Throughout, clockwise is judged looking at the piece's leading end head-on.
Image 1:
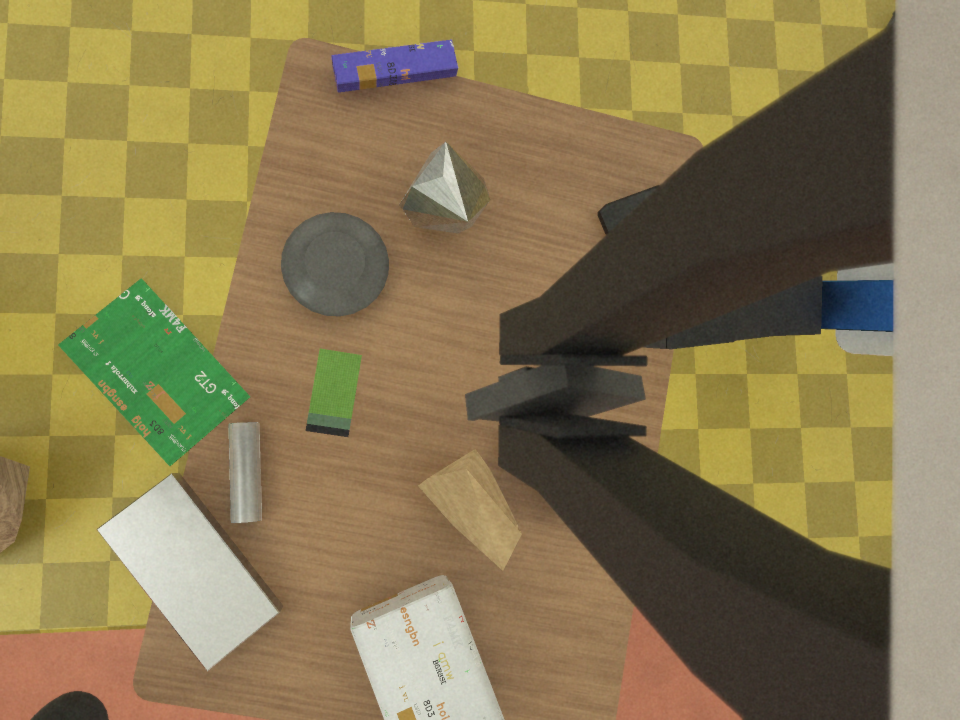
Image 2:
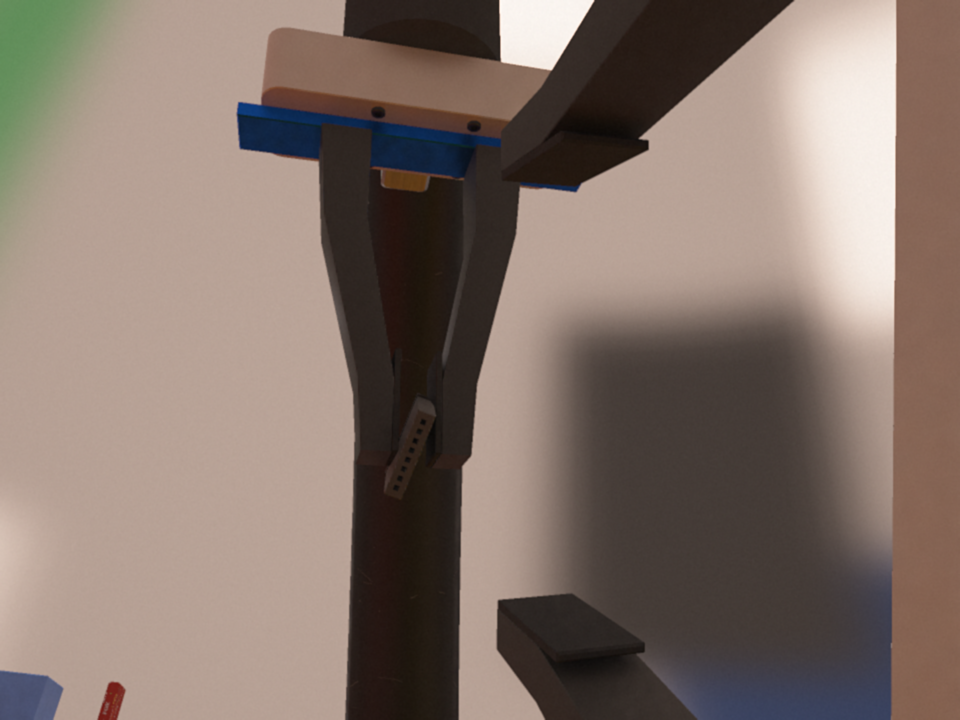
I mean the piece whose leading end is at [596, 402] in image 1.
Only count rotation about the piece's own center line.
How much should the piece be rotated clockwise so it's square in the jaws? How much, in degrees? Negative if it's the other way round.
-17
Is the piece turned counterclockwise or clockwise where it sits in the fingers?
clockwise
